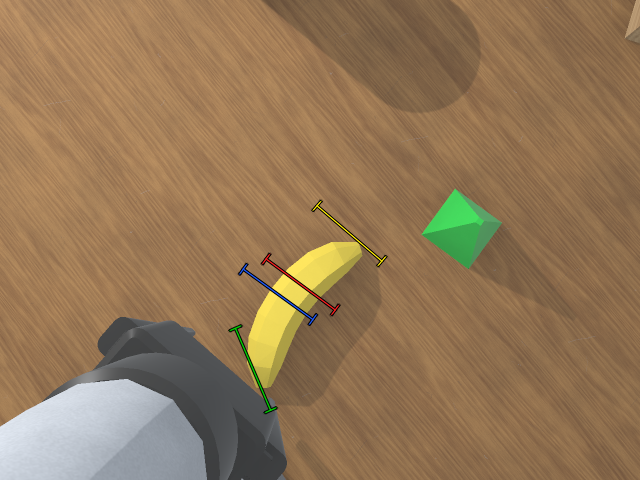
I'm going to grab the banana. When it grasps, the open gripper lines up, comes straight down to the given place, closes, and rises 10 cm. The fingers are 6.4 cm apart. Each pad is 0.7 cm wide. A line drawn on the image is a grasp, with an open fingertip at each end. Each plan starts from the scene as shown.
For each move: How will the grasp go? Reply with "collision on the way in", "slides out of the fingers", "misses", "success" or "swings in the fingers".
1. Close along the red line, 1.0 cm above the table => success
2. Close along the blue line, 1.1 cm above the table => success
